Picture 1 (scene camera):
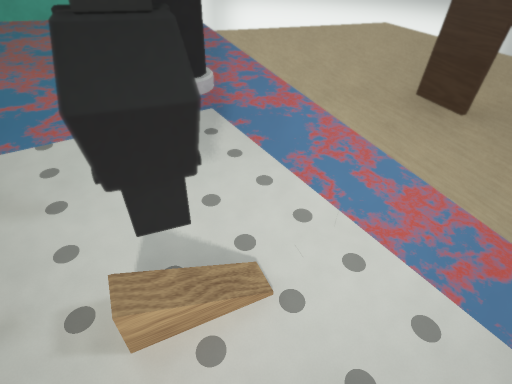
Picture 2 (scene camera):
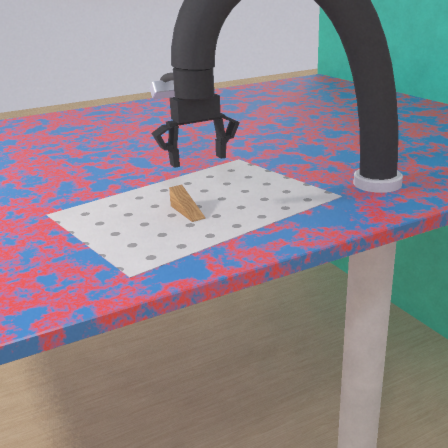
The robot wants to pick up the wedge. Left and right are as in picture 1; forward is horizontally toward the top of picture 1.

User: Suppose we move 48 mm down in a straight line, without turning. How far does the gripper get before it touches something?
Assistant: All the way
